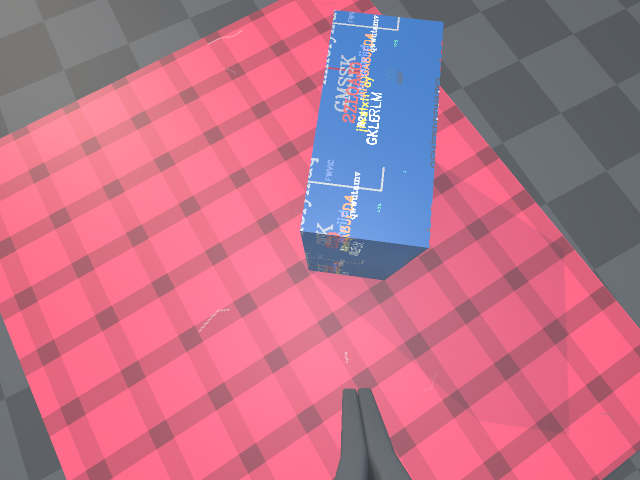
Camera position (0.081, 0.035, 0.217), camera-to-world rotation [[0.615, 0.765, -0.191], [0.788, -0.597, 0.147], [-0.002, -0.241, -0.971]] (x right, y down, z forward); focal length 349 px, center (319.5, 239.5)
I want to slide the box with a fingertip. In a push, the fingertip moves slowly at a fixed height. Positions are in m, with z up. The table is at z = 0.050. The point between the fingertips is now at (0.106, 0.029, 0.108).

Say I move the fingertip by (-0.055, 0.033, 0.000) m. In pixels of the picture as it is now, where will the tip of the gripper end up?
(330, 202)

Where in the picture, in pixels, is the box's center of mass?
(363, 168)

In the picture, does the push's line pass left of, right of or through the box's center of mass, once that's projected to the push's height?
Left of it

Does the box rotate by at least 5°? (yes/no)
yes

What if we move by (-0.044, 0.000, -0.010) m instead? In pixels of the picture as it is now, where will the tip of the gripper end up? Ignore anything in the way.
(270, 292)

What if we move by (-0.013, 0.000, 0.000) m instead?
(328, 373)

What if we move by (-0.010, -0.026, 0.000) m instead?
(261, 442)

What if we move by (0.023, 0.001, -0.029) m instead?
(392, 447)

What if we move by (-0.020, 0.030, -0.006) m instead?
(388, 292)
